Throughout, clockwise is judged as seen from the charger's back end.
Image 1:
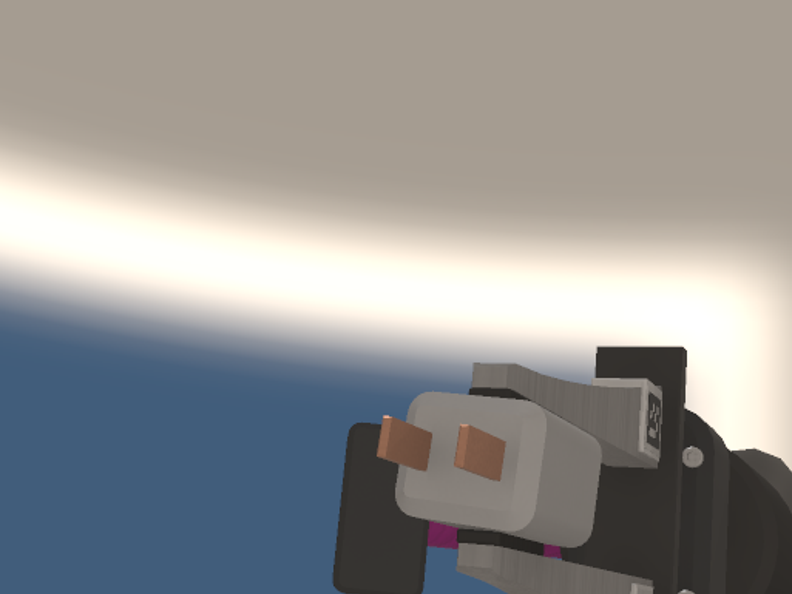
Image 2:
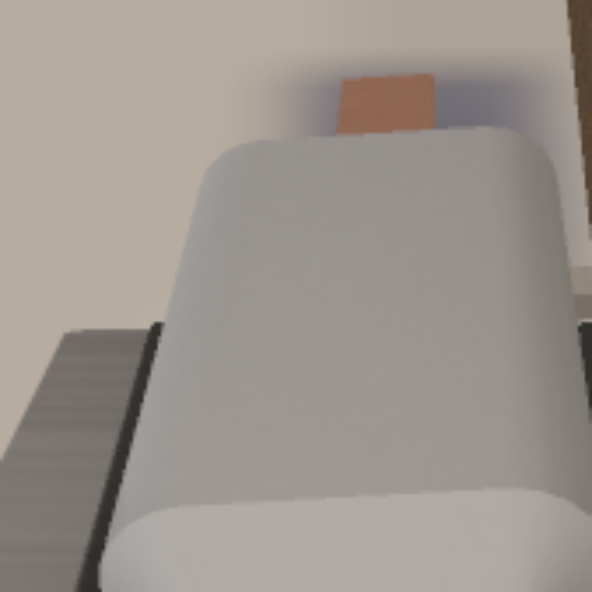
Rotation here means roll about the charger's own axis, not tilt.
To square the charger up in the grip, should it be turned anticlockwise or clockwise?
clockwise

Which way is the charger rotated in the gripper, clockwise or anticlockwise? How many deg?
anticlockwise, 4°
